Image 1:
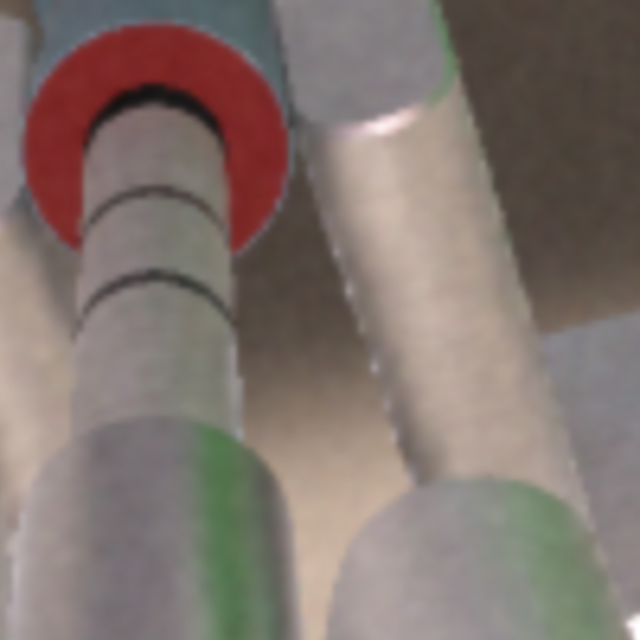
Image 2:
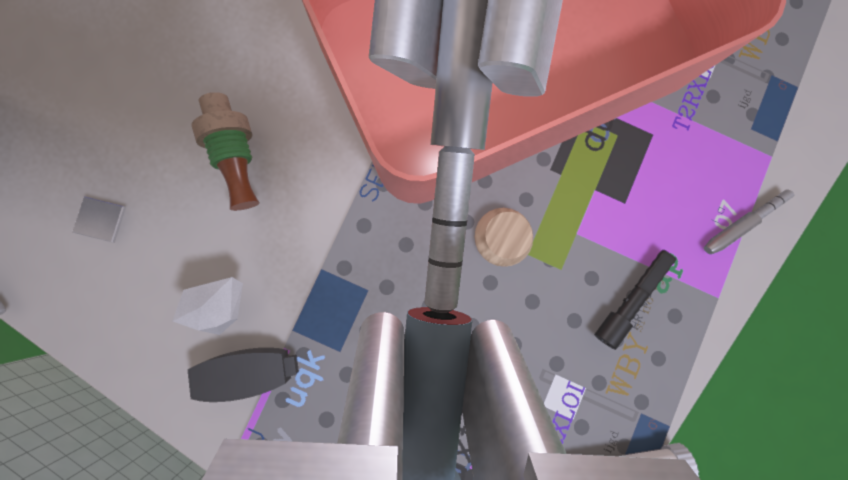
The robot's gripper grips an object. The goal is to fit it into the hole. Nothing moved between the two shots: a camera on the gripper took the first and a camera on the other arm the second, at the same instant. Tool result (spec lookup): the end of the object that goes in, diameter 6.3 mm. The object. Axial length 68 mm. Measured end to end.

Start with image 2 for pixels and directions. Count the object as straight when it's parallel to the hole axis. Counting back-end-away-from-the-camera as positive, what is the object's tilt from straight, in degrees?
-8 degrees
